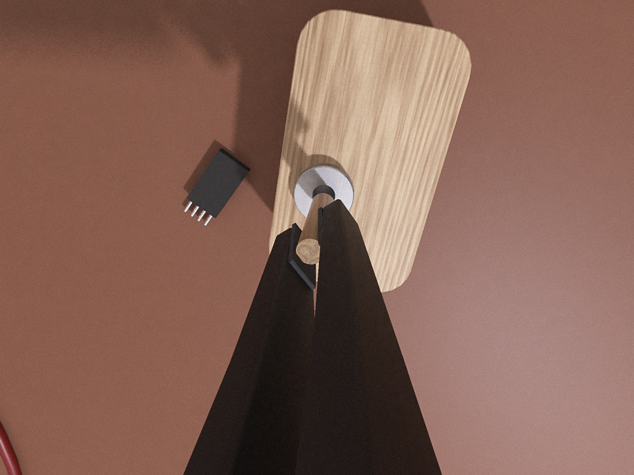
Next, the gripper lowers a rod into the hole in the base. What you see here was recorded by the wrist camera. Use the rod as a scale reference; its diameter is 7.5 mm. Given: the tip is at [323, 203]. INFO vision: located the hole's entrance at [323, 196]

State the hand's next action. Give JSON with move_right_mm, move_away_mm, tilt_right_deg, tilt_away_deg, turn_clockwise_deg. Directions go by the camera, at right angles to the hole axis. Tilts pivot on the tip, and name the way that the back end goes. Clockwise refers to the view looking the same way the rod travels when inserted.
{"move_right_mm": -0.2, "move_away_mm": -1.2, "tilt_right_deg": 2, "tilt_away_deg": -2, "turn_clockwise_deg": 0}

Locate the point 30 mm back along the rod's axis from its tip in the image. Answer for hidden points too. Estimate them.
[312, 243]

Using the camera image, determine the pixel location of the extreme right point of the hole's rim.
[335, 197]

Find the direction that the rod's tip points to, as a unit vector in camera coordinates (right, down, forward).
[0.11, -0.43, 0.90]

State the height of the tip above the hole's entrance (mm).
4 mm

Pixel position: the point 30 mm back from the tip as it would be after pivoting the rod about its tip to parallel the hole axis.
[317, 241]

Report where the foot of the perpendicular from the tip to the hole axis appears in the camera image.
[323, 200]

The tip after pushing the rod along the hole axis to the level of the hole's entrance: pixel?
[323, 199]

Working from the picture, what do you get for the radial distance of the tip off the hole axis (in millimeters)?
1 mm
